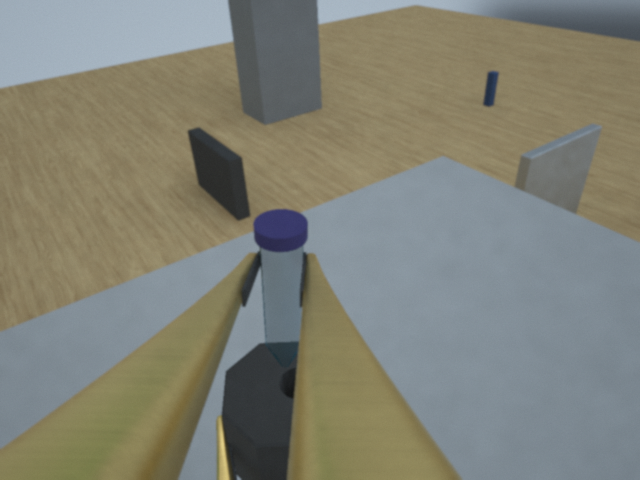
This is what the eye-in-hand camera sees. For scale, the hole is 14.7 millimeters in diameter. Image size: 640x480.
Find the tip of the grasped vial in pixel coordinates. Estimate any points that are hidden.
[285, 363]
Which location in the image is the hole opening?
[297, 382]
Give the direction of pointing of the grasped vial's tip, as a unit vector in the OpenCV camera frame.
[-0.01, 0.82, 0.58]
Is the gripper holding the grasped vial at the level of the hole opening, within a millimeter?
No
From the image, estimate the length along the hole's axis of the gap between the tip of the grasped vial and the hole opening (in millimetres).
16.4 mm
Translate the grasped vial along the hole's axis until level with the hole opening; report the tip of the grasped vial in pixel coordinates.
[286, 387]
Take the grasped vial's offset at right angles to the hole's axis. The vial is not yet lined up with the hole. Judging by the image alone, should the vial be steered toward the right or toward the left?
Toward the right
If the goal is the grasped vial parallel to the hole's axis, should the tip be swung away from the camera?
Yes
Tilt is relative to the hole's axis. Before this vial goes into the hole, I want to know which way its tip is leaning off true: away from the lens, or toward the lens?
Toward the lens
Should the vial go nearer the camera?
No
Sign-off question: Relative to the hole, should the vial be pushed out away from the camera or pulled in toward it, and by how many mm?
Out away from the camera, 1.6 mm
